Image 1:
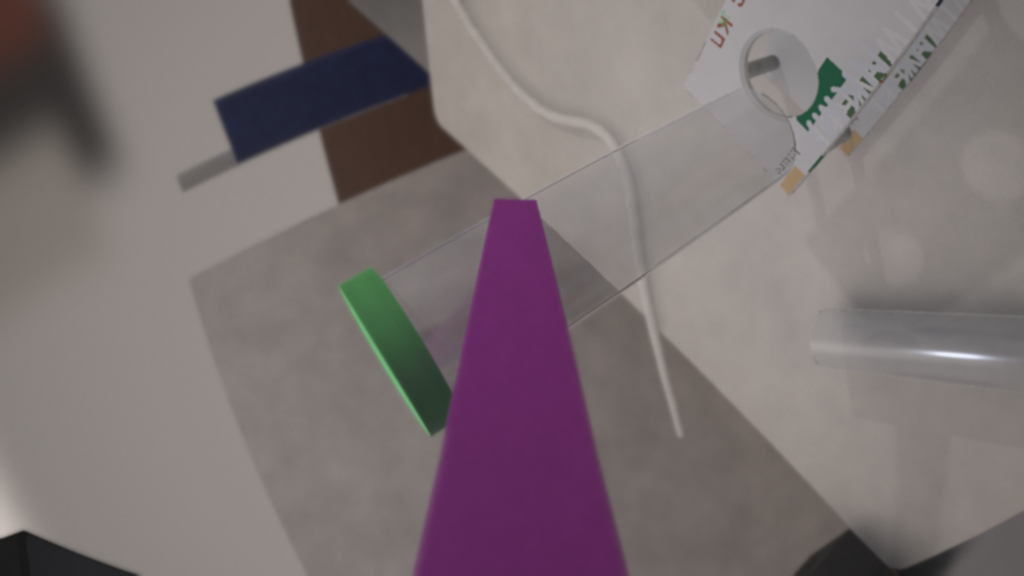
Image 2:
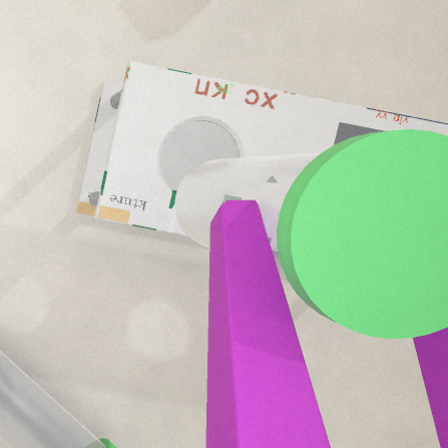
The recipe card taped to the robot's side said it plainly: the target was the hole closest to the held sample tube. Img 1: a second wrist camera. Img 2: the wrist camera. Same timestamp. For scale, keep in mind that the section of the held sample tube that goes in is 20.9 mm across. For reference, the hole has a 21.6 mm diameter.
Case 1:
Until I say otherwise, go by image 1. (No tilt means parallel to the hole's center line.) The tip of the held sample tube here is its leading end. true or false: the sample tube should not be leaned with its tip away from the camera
false
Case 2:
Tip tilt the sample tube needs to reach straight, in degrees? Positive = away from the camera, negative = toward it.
+3°
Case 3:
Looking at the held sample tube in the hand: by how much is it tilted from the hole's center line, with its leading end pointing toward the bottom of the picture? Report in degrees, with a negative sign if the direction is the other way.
-4
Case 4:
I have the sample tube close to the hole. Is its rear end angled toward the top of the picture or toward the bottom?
Bottom
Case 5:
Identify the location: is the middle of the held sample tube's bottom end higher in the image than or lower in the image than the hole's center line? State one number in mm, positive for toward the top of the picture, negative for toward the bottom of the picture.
-10.2
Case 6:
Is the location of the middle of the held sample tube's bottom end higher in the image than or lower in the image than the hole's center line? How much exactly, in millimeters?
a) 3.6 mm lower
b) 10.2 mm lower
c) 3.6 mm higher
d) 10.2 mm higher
b
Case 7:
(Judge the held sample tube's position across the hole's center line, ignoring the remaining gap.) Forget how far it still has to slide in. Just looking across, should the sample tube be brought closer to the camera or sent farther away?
farther away
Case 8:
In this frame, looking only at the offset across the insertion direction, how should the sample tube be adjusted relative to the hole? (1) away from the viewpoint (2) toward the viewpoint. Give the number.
1
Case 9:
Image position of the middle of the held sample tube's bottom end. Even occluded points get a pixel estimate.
(756, 134)
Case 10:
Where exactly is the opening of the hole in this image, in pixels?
(777, 75)
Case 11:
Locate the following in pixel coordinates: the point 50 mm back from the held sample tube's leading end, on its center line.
(570, 247)
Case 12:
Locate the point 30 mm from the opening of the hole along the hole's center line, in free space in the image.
(703, 103)
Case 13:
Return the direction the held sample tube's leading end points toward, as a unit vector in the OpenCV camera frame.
[0.81, -0.50, 0.30]
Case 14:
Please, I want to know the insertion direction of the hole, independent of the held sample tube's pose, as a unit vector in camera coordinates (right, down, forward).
[0.82, -0.44, 0.36]
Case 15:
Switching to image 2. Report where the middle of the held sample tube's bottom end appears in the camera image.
(219, 203)
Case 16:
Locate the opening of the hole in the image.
(201, 160)
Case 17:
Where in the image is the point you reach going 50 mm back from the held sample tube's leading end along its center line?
(296, 217)
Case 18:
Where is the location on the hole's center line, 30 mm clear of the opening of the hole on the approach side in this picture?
(242, 156)
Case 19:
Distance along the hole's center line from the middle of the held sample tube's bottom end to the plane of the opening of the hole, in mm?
23.7 mm
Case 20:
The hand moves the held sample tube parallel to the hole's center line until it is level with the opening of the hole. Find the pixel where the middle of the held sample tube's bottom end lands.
(189, 200)
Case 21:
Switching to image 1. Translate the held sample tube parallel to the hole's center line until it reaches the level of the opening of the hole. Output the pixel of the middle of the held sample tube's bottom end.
(809, 109)
